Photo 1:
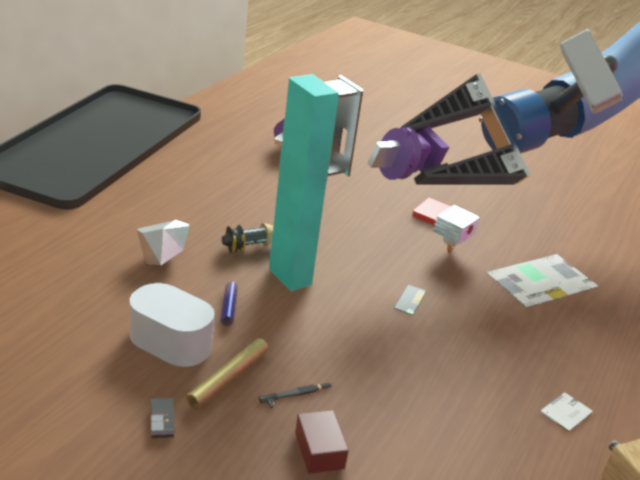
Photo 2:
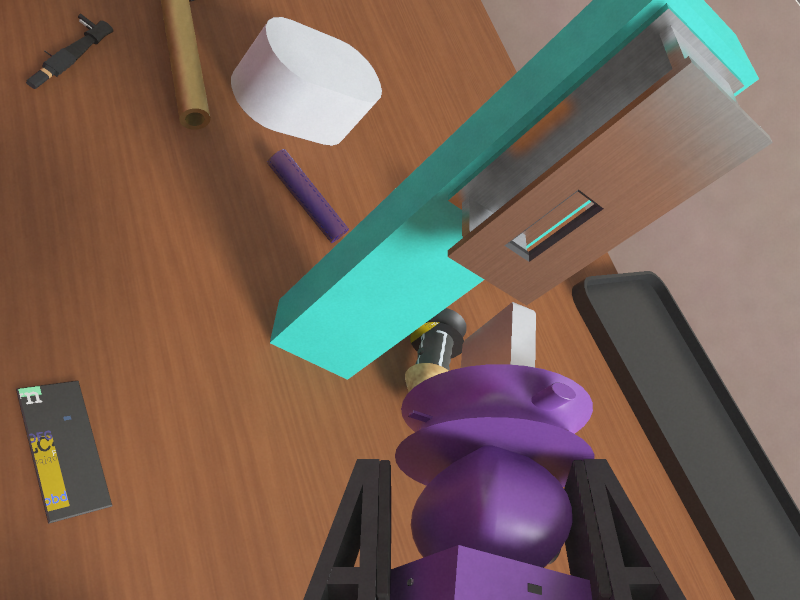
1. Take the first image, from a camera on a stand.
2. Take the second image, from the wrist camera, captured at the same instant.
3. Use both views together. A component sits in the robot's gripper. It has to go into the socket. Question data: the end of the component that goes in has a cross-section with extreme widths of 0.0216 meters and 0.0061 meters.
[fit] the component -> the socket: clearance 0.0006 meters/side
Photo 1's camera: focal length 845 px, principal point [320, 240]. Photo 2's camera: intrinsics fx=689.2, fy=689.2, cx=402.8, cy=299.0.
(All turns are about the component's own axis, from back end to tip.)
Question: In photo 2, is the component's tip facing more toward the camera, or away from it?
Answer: away
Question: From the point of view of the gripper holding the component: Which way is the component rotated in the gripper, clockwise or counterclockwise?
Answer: clockwise
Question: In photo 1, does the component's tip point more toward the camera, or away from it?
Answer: toward
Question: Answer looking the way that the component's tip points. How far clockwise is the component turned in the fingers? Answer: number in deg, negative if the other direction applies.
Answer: +27
